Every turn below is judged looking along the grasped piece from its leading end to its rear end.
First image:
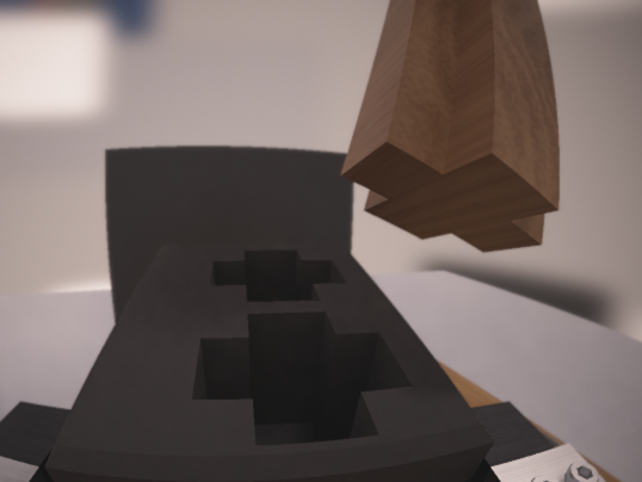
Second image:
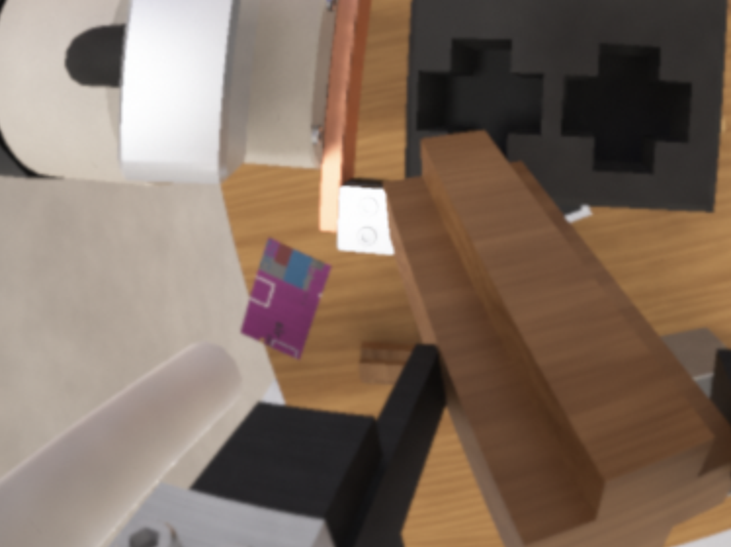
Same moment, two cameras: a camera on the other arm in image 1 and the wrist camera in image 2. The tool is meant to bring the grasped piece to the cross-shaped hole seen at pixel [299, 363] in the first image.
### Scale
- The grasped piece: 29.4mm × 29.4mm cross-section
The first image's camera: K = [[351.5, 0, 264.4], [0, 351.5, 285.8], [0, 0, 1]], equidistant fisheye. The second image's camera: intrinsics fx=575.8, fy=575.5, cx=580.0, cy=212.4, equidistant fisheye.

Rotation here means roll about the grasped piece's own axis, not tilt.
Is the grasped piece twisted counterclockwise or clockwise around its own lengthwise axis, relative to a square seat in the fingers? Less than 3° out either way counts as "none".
counterclockwise

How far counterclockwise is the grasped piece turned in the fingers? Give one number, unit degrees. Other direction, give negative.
5
